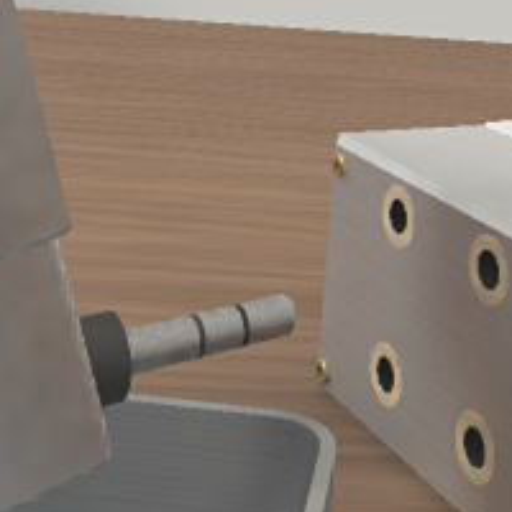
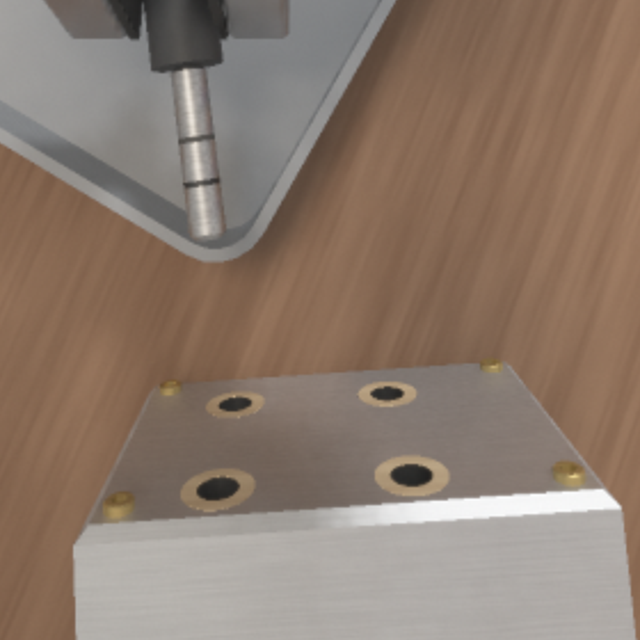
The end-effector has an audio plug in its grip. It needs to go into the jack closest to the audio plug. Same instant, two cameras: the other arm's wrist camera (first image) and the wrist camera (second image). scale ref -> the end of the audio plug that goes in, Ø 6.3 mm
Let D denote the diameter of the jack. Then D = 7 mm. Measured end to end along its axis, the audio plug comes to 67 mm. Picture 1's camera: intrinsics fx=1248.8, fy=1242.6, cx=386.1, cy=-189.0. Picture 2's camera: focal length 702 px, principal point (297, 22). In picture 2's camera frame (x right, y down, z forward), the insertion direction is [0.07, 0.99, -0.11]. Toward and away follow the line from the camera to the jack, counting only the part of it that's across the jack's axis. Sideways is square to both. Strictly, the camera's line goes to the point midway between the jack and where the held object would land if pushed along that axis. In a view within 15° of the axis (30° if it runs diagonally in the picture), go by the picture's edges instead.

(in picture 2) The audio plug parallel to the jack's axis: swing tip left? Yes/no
Yes

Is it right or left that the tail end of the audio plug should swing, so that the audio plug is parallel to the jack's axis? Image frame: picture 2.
Right

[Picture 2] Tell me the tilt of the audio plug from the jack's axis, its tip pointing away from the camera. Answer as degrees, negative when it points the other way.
-4

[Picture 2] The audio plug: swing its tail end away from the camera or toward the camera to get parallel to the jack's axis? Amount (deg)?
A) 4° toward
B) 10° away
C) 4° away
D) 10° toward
A
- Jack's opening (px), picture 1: (488, 269)
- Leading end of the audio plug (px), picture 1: (289, 313)
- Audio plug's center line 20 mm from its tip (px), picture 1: (176, 341)
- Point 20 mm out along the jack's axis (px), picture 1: (391, 282)
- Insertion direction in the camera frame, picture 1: [0.86, 0.08, 0.50]
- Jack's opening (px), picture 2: (218, 488)
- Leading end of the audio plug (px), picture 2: (208, 238)
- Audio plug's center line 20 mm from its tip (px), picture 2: (194, 122)
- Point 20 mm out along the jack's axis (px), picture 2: (211, 359)
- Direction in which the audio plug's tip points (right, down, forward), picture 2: [0.15, 0.98, -0.16]
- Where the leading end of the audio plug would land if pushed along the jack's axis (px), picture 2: (221, 478)
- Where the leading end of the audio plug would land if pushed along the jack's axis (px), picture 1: (486, 287)
